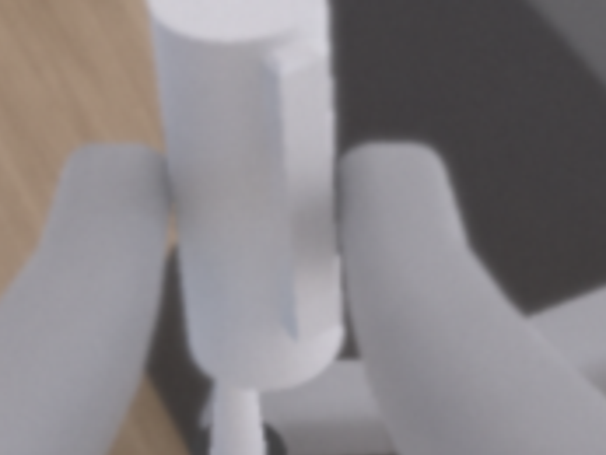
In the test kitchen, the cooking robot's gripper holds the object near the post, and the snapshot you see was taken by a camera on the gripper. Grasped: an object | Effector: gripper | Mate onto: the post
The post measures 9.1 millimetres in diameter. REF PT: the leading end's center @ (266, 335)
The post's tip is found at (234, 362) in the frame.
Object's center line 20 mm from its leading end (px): (249, 138)
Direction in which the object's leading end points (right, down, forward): [0.05, 0.81, 0.58]
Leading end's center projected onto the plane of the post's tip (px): (266, 362)
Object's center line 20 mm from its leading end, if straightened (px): (262, 138)
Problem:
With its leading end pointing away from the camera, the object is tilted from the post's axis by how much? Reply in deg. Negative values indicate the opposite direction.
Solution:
0
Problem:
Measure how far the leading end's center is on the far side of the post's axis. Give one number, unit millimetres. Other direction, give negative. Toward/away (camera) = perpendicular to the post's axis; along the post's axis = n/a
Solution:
-0.2
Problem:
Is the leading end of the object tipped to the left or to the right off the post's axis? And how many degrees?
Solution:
3° right
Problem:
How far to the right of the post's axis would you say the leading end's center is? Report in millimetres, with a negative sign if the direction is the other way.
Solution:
2.5
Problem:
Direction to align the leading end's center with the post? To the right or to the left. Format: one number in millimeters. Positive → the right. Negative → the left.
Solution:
-2.5
